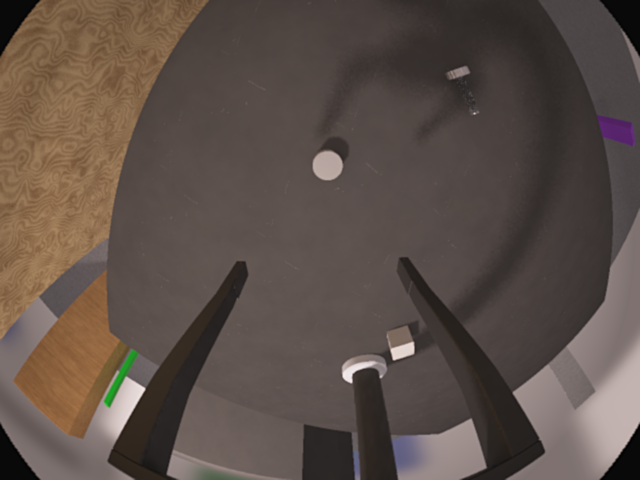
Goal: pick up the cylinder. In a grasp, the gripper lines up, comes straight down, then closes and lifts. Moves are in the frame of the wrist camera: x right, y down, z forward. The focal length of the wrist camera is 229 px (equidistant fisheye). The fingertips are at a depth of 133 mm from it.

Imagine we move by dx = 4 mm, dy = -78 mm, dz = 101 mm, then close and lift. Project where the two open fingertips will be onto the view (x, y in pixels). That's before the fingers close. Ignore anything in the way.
[282, 182] and [368, 180]

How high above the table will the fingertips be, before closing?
16 mm

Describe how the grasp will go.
A finger catches its edge, and pushes it aside.

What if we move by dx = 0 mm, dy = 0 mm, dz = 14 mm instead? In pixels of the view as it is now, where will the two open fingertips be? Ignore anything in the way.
[253, 265] and [390, 262]

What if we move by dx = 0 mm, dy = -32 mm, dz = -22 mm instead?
[234, 211] and [411, 207]

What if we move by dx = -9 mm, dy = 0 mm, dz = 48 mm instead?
[255, 260] and [367, 258]

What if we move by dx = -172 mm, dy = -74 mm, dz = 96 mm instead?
[148, 194] and [207, 186]
